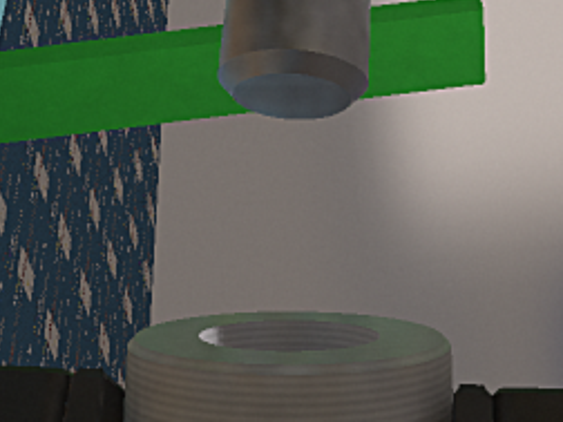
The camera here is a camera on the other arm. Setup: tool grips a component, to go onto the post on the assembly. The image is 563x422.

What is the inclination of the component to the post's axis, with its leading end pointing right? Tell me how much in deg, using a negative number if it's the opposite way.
-3

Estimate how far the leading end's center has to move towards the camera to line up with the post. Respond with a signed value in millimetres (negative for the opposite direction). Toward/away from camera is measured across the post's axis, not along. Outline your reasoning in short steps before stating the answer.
Leading end at [289, 334], post at [291, 97]
Gap along the axis ≈ 7.8 mm
Pushed straight on, it lands at [300, 154]
Its miss has a component of 55.7 px farther from the camera
Scale that way ≈ 8.08 px/mm
Offset = 55.7 / 8.08 = 6.9 mm
So: 6.9

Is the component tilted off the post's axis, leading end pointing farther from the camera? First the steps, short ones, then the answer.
If it were straight, the component would be seen about 79° from end-on
It's seen about 99° from end-on
Its back end leans 99 - 79 = 20° farther from the camera, so its leading end points closer to the camera
So: no

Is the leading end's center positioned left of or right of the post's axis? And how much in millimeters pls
0.6 mm right

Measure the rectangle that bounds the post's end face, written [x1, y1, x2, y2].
[232, 73, 351, 119]

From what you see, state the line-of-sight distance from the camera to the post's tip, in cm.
5.0 cm

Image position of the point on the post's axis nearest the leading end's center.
[278, 293]

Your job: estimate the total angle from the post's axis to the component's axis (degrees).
20
